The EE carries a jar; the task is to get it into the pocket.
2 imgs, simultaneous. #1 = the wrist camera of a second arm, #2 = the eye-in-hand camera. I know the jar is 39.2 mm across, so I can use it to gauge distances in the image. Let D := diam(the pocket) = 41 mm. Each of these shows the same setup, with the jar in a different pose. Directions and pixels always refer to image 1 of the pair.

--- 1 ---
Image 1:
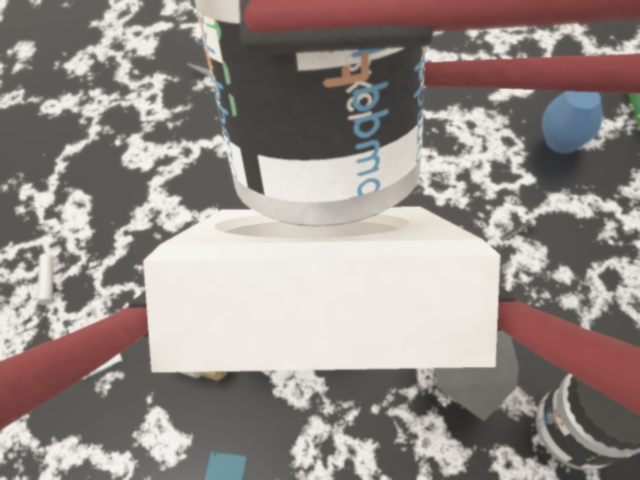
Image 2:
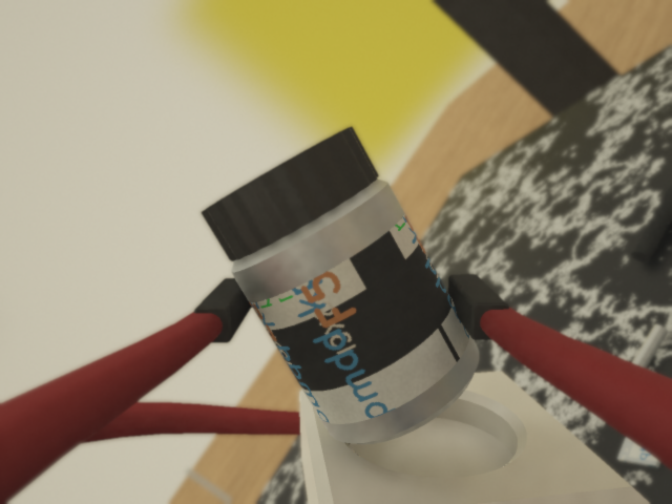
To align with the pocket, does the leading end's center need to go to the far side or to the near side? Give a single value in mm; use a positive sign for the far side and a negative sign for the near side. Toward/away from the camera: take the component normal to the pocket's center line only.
7
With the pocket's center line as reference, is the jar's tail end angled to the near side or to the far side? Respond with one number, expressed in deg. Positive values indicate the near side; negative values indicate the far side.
28.0
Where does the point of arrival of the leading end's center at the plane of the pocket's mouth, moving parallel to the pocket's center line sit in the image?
(328, 226)

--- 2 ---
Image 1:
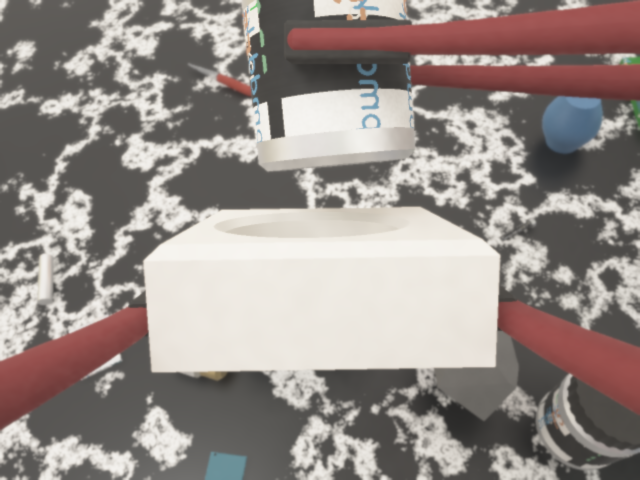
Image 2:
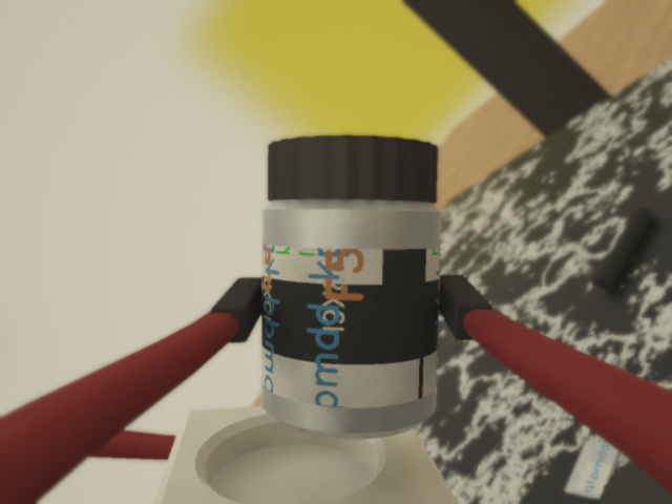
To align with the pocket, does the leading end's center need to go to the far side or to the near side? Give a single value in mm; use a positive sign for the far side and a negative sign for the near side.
-13
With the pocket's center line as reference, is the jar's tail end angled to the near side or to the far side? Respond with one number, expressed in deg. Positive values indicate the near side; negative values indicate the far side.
-1.9
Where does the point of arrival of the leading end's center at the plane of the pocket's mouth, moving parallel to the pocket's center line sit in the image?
(337, 215)

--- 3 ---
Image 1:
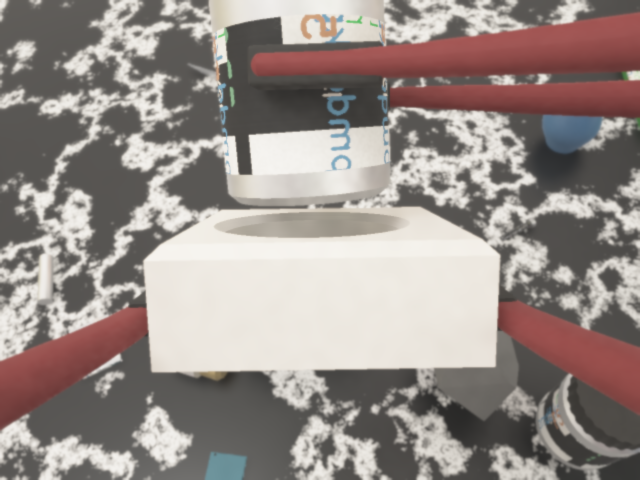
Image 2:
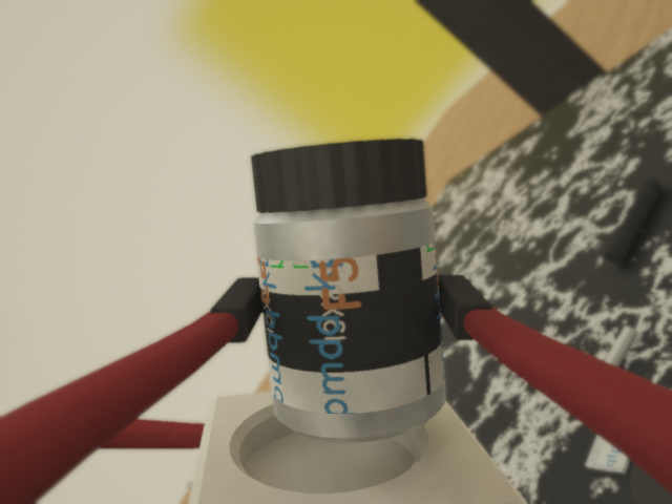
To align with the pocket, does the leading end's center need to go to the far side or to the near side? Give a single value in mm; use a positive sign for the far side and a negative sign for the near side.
-7
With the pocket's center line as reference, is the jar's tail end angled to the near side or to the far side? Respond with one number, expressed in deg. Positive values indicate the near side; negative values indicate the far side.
2.6
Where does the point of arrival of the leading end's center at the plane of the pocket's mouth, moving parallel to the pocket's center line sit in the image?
(310, 218)

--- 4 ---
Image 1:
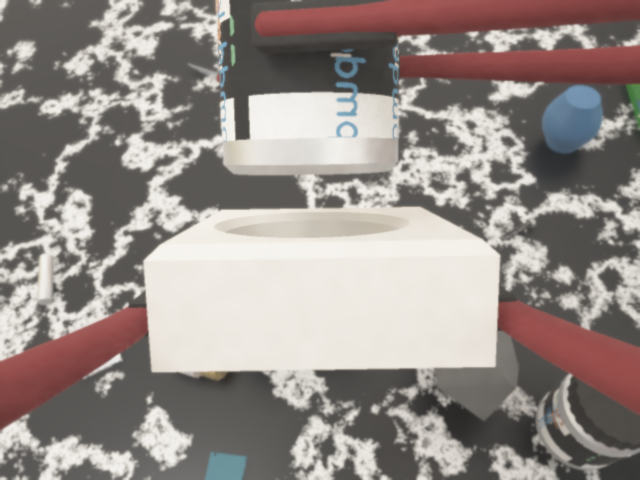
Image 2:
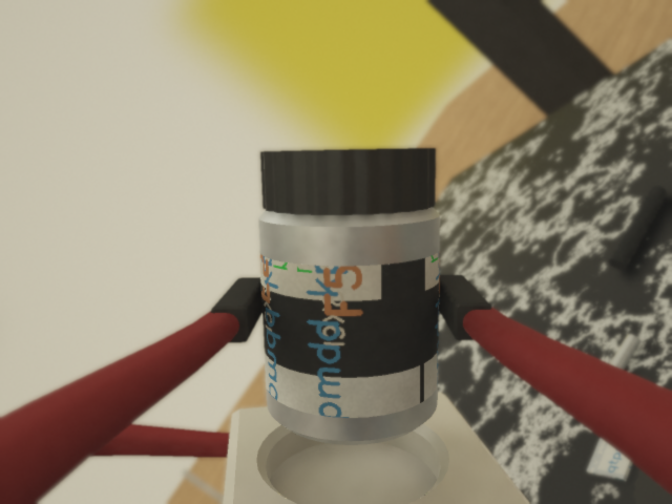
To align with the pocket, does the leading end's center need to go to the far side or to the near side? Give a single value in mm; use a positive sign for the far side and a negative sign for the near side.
0
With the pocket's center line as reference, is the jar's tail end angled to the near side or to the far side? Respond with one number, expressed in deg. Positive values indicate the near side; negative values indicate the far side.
0.0
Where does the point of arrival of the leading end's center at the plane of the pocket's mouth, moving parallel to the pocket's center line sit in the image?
(312, 222)

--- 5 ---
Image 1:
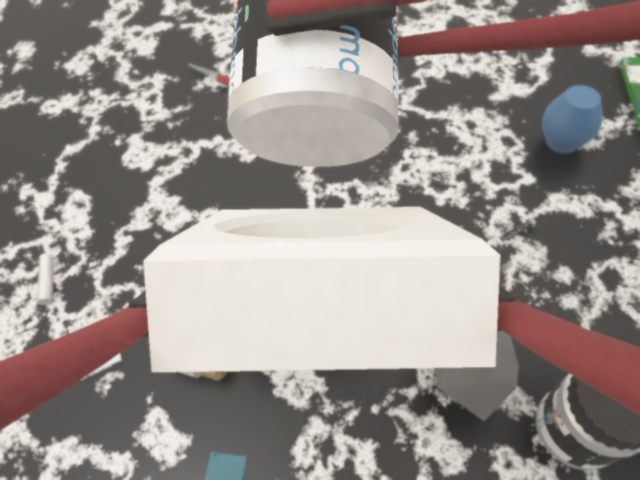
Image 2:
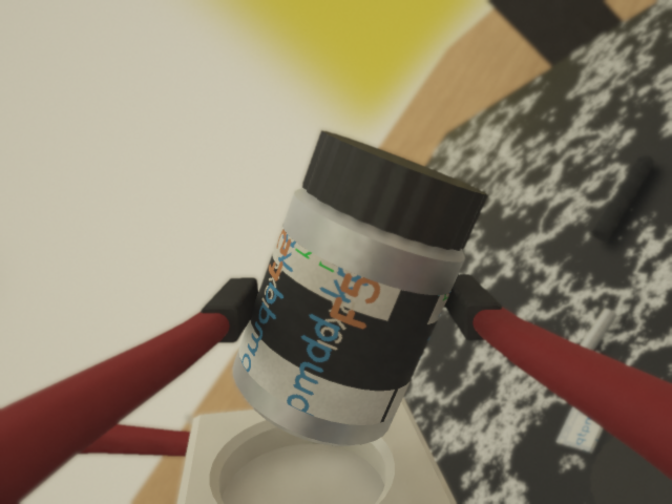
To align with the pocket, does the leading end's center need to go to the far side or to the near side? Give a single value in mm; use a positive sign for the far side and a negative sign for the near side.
-2
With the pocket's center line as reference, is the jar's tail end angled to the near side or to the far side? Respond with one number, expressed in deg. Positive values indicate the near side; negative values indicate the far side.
-21.5
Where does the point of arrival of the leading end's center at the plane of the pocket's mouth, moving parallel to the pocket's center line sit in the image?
(314, 221)
